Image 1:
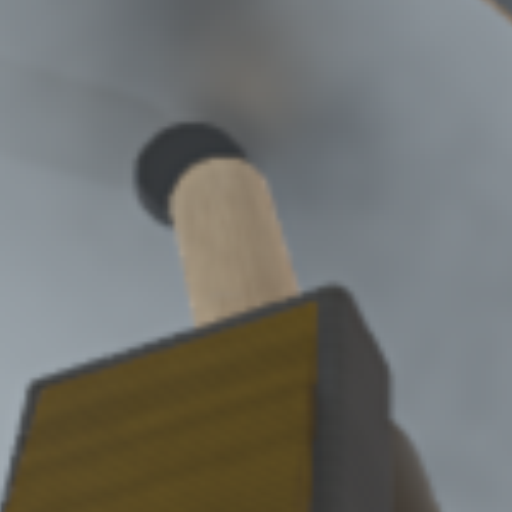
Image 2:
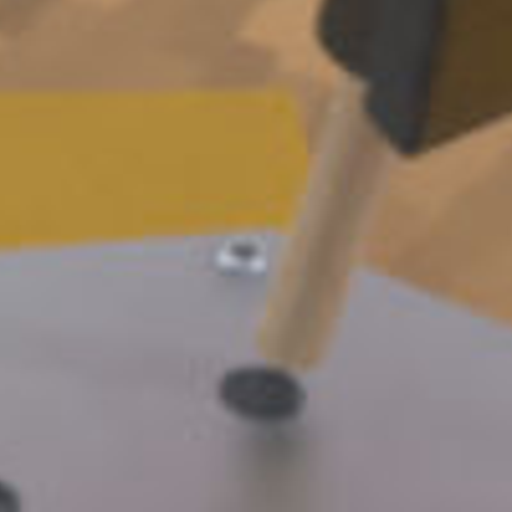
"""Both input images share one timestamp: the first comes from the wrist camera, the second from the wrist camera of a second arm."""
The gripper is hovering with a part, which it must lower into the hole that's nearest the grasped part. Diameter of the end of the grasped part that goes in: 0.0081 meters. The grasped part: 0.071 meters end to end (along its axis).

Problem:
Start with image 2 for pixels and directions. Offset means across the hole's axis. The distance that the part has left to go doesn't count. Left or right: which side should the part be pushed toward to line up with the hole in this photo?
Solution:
left

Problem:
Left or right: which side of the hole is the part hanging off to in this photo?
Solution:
right

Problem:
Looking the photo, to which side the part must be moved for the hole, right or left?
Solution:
Left

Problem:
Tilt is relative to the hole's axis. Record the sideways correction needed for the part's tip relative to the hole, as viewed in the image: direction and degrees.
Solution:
Right, 7°

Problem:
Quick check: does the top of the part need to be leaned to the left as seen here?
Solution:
Yes.

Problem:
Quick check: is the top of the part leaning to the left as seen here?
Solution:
No.

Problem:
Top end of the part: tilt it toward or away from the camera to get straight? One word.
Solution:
away

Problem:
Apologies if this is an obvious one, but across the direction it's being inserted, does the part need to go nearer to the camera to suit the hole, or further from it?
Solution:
nearer
